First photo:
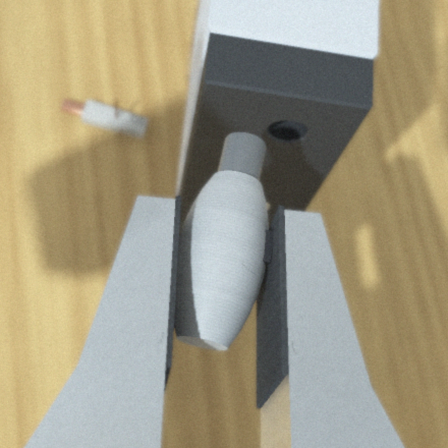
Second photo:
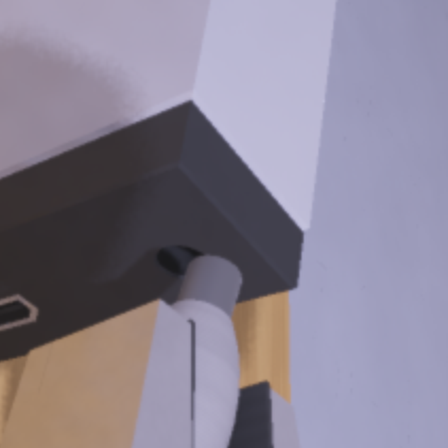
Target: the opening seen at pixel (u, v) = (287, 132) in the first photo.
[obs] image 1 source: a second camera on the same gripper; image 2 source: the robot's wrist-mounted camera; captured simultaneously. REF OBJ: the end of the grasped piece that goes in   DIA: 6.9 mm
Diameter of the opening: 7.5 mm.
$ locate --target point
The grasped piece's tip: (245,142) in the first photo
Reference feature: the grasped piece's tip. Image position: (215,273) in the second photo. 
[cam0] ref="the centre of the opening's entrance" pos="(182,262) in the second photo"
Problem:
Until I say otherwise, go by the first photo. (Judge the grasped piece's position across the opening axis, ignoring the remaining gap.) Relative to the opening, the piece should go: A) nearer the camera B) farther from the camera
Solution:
B
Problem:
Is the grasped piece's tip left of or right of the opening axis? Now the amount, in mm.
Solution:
7 mm left
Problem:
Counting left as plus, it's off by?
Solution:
7 mm
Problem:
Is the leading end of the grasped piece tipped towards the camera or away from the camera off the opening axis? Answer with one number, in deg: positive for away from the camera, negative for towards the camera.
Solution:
-3
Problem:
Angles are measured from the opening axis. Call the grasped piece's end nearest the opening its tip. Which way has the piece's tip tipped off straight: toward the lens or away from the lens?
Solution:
Toward the lens, by 3°.
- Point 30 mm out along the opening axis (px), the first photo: (277,279)
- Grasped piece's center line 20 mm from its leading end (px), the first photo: (221,255)
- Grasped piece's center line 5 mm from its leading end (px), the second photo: (205,305)
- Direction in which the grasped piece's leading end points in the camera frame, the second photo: [0.27, -0.86, 0.43]
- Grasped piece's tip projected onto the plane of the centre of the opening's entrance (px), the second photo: (227,196)
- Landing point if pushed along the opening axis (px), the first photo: (251,81)
